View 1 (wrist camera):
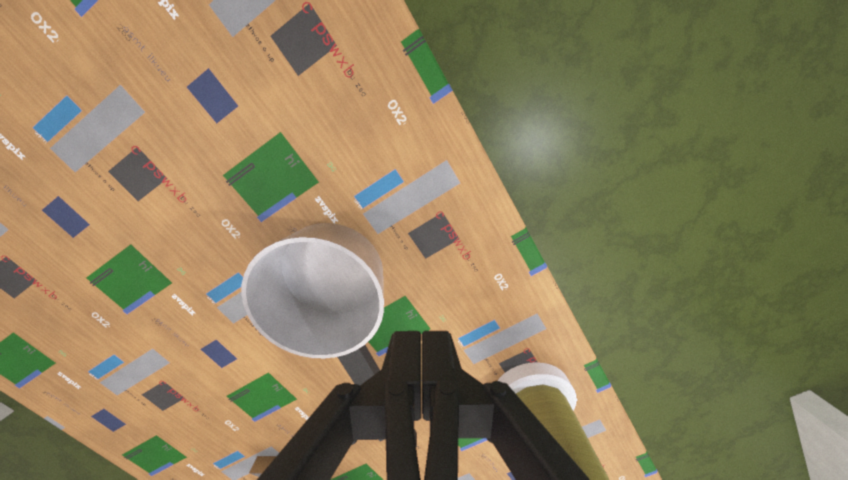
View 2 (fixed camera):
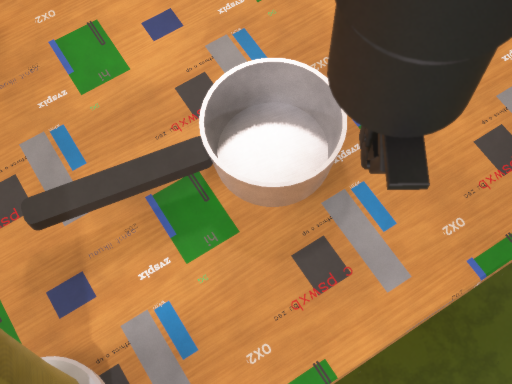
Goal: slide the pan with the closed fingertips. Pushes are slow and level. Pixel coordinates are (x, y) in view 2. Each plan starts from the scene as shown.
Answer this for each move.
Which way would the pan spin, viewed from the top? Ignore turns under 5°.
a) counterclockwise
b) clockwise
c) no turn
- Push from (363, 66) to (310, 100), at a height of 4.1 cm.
c
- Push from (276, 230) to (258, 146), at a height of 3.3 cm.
c
